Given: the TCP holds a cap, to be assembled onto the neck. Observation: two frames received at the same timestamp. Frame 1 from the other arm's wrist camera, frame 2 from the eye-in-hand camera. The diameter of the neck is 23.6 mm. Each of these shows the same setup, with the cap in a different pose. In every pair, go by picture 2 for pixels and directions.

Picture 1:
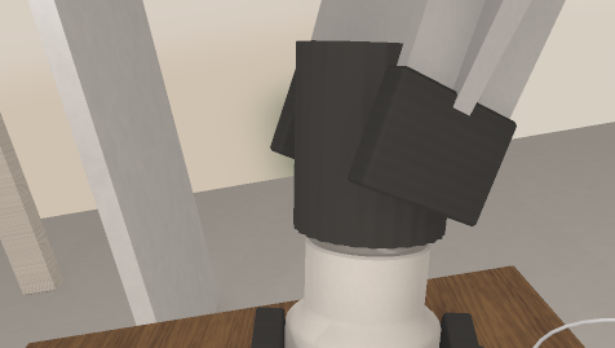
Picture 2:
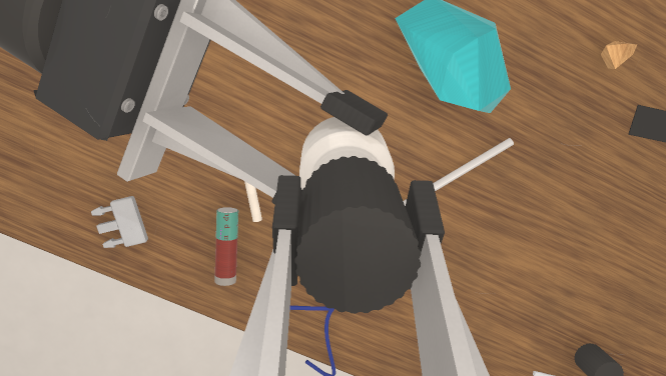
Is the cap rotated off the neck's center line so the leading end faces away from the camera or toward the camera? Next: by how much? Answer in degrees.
0 deg
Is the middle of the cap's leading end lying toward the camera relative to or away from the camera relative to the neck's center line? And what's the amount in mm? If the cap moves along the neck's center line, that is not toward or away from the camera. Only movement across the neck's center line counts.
0.0 mm
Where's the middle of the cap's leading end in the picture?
(350, 202)

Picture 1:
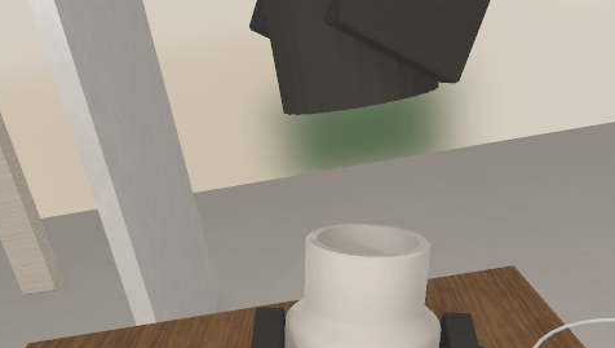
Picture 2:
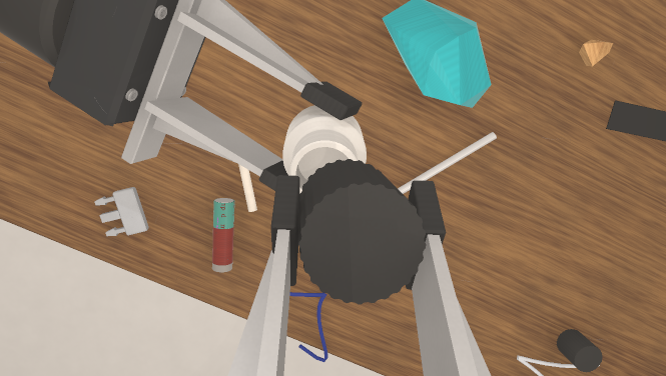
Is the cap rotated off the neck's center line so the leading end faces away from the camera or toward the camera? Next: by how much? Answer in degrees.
Away, 11 deg
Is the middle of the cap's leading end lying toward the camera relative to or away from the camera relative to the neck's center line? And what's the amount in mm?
Away, 0.6 mm
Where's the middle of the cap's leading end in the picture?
(346, 207)
